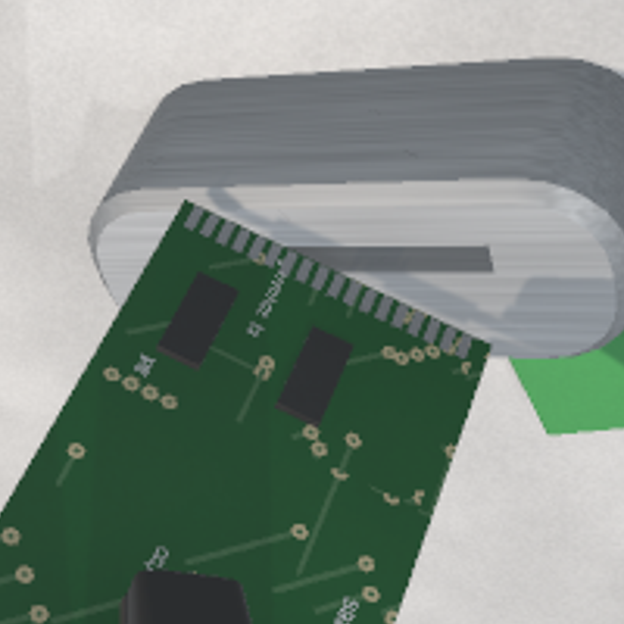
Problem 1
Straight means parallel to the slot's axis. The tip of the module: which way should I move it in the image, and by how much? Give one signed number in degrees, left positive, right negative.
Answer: 2°
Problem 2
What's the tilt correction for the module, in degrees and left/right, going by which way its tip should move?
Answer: 2° left
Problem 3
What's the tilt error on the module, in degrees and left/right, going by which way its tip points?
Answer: 2° right
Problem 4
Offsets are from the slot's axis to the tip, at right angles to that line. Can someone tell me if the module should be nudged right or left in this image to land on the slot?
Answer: It should be nudged left.
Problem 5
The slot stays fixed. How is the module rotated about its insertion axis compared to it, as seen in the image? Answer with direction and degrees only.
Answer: clockwise 33 degrees
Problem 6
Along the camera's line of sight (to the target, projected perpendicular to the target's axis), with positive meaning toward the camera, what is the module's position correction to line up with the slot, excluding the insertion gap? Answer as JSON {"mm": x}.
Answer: {"mm": -1.6}
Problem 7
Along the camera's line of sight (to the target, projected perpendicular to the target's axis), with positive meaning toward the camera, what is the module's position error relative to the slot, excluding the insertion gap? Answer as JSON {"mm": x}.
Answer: {"mm": 1.6}
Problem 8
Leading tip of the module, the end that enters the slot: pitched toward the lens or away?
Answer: Toward the lens
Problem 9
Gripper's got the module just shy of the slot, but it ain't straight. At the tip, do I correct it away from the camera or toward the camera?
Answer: Away
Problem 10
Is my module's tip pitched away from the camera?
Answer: No.
